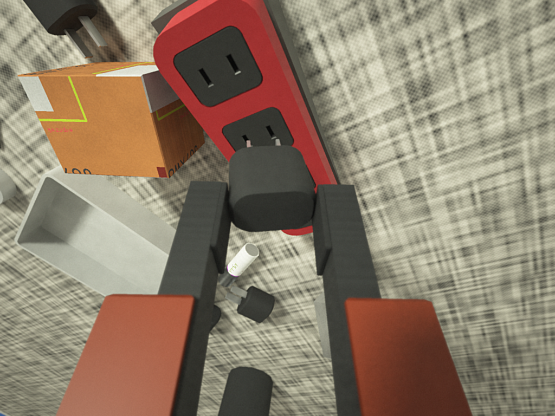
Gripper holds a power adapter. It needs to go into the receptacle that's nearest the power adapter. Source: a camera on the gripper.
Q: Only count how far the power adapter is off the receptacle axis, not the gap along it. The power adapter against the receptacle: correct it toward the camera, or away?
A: away
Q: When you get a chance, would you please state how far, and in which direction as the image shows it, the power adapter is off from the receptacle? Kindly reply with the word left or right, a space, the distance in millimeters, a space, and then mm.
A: right 2.3 mm
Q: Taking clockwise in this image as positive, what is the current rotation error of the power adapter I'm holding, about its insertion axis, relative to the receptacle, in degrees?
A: +26°
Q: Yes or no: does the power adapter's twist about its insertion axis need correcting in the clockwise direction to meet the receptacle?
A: No
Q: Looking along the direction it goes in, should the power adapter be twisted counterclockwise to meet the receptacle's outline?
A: Yes.
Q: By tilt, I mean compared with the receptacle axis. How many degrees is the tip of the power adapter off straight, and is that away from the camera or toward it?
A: 7°, away from the camera
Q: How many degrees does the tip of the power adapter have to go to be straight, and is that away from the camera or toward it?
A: 7°, toward the camera
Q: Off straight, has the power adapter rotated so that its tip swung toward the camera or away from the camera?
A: Away from the camera
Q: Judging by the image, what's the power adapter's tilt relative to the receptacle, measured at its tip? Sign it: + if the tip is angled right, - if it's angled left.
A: -7°
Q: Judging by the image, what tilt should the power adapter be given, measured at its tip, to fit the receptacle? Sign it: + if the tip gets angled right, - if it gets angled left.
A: 7°
